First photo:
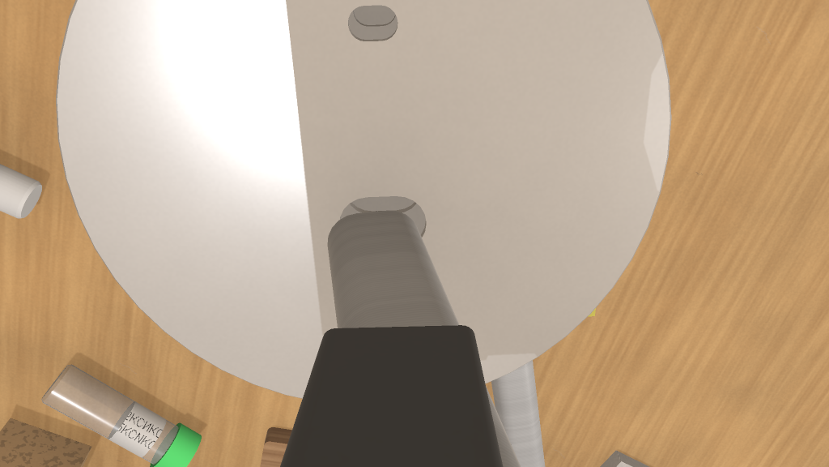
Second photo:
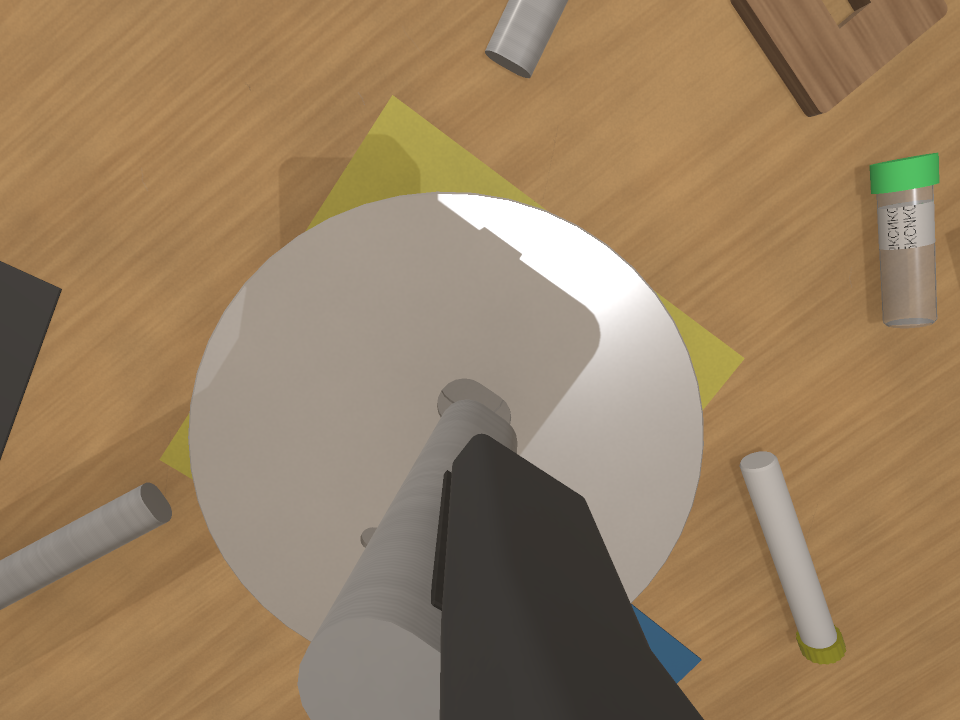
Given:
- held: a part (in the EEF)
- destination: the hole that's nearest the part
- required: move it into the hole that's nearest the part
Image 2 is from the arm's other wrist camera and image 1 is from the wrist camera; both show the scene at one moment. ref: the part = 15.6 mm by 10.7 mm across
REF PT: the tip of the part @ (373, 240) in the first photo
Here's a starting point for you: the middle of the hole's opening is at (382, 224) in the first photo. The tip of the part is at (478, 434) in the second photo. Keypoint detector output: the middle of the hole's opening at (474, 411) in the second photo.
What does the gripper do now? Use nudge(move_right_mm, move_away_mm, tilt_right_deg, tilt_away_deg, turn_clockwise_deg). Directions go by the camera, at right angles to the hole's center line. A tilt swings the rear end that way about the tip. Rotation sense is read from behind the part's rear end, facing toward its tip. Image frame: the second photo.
nudge(-0.4, -1.8, 6, 5, 0)
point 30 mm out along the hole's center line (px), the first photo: (381, 312)
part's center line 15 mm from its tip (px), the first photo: (385, 283)
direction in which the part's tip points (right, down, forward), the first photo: [-0.17, -0.41, 0.89]
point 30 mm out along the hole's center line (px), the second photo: (479, 470)
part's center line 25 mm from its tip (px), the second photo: (465, 479)
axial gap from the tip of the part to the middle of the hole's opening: 9.0 mm
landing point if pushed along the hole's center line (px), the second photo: (476, 419)
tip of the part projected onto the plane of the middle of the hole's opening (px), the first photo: (374, 219)
